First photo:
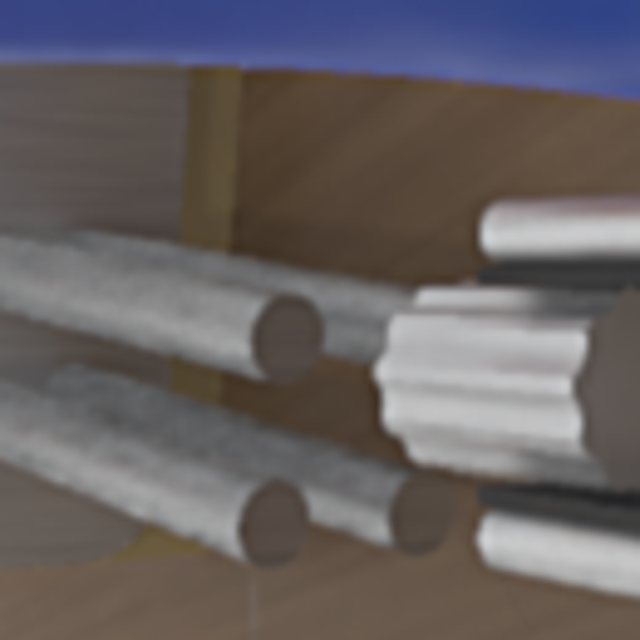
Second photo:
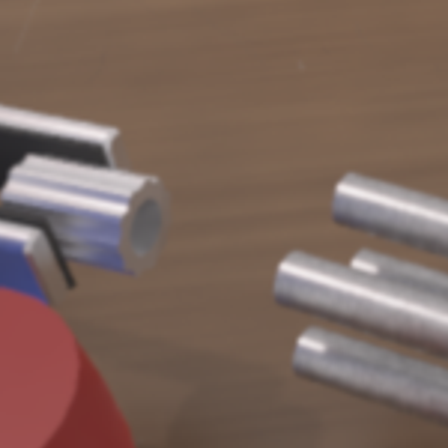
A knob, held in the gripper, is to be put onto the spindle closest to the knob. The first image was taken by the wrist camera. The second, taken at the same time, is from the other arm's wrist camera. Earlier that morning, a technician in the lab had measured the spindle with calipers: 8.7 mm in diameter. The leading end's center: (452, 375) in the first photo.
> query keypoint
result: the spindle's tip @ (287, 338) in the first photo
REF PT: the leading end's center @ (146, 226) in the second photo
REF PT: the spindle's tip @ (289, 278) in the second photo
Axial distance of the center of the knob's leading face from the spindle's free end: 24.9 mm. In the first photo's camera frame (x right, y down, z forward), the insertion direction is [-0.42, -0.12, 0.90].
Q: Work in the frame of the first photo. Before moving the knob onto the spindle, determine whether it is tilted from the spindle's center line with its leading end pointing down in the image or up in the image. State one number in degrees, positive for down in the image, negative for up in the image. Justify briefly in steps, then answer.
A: Leading end at (452, 375)
10 mm back along its center line: (543, 382)
If it were straight, that would be at (542, 396)
The difference has a component of 13.7 px up in the image
At about 12.97 px/mm, that's 13.7 / 12.97 = 1.1 mm
Its back end leans asin(1.1 / 10) = 6° that way, so its leading end points down in the image
Answer: 6

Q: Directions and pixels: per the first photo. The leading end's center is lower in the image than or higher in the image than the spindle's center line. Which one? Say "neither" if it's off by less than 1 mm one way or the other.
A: neither

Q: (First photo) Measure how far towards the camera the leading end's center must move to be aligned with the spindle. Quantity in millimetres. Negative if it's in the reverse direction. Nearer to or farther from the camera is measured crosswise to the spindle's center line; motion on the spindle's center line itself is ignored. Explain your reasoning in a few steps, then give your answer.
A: The first photo: leading end at (452, 375), spindle at (287, 338)
The second photo: leading end at (146, 226), spindle at (289, 278)
Let g be the gap along the axis, d the offset away from the first photo's camera, and s the offset downward in the first photo
s ≈ 0.0 mm
In the first photo it looks 13.6 mm out along the axis: 0.62 g + 0.79 d = 13.6
In the second photo it looks 23.4 mm out along the axis: 0.9 g - 0.4 d - 0.17 s = 23.4
Solving: g = 24.9 mm, d = -2.4 mm
Answer: -2.4
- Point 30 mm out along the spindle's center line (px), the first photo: (517, 391)
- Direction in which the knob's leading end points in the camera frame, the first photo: [-0.43, -0.01, 0.90]
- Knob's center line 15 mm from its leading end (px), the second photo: (61, 208)
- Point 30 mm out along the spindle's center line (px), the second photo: (124, 226)
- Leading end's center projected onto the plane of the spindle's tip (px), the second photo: (285, 271)
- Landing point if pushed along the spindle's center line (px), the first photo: (268, 333)

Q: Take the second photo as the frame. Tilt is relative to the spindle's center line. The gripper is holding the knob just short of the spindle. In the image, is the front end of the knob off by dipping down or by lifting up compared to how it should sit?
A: up

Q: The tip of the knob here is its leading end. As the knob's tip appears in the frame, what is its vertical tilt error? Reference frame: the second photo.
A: Tip tilted up

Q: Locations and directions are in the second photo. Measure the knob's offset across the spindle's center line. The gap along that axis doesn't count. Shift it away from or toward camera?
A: Away
